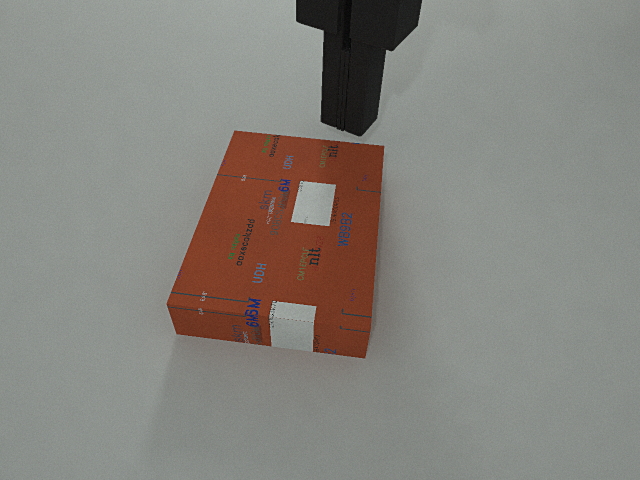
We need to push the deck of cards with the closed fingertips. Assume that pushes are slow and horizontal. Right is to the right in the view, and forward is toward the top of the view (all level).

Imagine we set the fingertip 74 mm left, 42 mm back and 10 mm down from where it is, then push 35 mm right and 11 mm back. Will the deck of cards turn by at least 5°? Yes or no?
Yes
